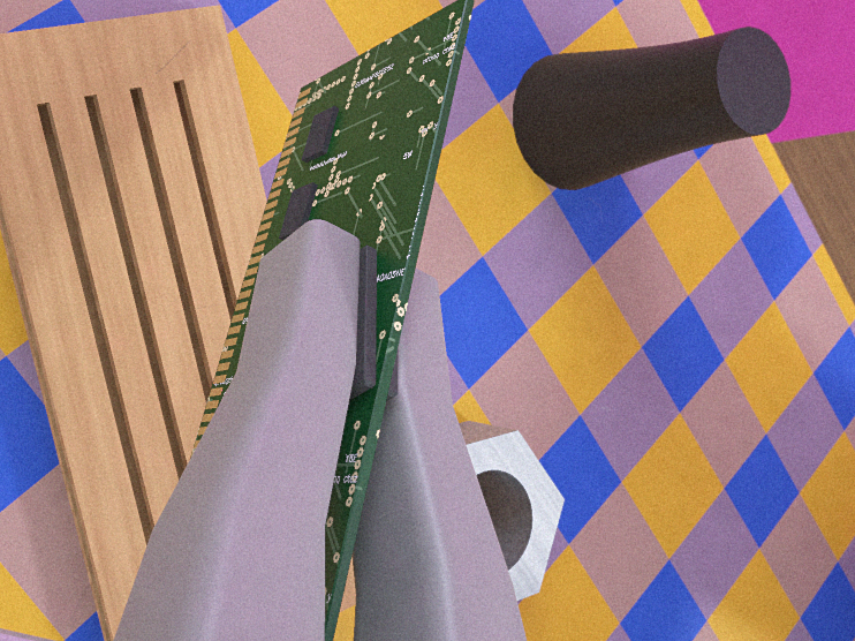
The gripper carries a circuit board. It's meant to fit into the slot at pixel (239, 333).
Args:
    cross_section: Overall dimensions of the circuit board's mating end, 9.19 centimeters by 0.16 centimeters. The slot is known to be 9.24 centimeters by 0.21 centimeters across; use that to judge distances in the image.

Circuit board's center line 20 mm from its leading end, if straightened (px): (284, 339)
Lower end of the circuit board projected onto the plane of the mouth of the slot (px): (190, 329)
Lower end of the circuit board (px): (231, 333)
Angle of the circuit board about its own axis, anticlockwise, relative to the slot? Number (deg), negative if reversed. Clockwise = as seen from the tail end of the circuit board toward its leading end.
-37.1
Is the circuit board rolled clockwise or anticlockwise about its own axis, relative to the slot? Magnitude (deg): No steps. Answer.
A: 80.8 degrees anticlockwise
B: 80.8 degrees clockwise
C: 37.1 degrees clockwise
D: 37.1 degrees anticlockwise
C
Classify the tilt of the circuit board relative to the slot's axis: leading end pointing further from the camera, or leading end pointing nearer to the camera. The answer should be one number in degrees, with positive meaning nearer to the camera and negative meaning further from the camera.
6.8
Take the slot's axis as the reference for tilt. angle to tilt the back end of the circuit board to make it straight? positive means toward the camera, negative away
+6.8°
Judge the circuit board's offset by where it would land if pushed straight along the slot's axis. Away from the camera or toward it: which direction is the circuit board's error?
Toward the camera.
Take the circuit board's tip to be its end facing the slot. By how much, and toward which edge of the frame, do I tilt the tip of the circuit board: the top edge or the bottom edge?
9.5° toward the top edge
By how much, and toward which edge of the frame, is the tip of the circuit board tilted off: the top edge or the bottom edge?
9.5° toward the bottom edge
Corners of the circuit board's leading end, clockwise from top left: (296, 99), (304, 103), (149, 628), (139, 626)
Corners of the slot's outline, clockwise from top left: (175, 91), (186, 89), (301, 568), (291, 573)
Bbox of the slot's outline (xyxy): [175, 89, 301, 573]
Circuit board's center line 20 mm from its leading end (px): (301, 317)
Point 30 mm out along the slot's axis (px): (314, 341)
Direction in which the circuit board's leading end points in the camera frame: [-0.60, 0.21, 0.77]
